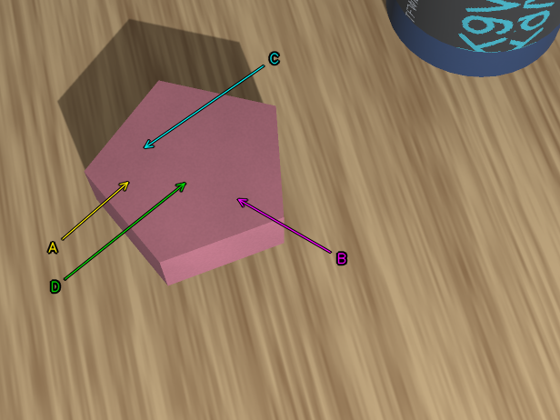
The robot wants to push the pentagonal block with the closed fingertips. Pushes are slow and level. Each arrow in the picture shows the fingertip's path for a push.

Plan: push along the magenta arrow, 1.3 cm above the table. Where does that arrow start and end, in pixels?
From (330, 252) to (238, 199)

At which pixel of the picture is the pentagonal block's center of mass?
(195, 179)

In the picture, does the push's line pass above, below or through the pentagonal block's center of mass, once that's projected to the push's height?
Through it

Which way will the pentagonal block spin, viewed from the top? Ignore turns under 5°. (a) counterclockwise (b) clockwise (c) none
c
